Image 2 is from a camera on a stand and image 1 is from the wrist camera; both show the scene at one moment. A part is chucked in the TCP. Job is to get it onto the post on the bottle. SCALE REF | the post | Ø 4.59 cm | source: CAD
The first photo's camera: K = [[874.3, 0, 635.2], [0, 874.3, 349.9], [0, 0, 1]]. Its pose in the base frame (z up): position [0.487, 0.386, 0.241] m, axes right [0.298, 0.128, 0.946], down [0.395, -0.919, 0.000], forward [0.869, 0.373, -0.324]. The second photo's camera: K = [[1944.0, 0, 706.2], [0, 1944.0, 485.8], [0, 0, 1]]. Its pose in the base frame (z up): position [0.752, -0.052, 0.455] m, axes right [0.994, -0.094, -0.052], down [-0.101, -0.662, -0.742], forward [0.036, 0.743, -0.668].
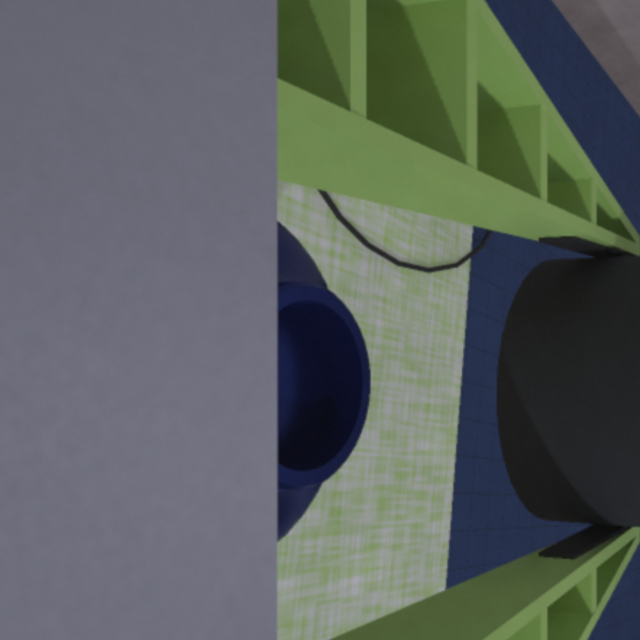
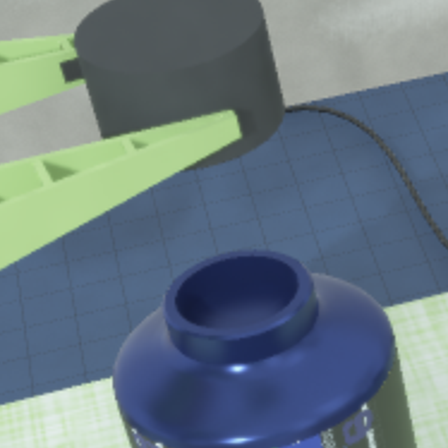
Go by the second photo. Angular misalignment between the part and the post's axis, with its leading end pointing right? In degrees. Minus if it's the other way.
0
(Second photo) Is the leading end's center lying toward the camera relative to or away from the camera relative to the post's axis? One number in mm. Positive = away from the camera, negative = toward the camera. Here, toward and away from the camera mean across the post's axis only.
0.1
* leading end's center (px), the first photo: (556, 389)
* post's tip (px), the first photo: (310, 385)
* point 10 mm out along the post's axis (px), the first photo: (348, 386)
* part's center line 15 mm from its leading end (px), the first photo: (627, 390)
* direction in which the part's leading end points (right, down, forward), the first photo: [-0.95, 0.00, 0.32]
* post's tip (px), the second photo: (237, 291)
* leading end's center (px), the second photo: (194, 122)
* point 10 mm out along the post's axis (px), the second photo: (230, 264)
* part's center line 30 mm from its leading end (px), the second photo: (169, 27)
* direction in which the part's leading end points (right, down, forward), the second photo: [0.05, 0.74, 0.67]
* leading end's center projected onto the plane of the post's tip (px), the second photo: (238, 291)
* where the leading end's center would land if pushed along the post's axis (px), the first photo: (311, 385)
